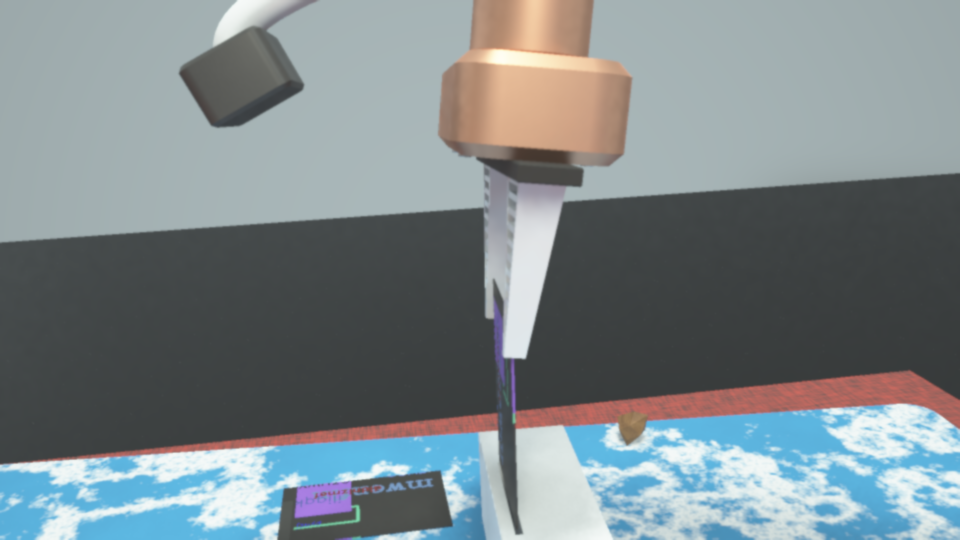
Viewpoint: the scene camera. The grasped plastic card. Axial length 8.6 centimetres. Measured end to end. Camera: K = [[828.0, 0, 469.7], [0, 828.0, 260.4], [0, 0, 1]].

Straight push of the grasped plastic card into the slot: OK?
Yes. It's lined up and straight, so guide it straight in.

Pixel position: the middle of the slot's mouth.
(509, 495)

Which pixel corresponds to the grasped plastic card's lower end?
(508, 492)

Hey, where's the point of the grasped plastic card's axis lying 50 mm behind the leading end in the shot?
(504, 383)

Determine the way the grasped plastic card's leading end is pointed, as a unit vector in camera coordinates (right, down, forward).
[0.04, 0.96, 0.27]

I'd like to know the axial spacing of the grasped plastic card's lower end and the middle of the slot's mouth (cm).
0.11 cm

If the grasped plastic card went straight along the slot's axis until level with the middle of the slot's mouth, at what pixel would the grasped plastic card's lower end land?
(508, 494)
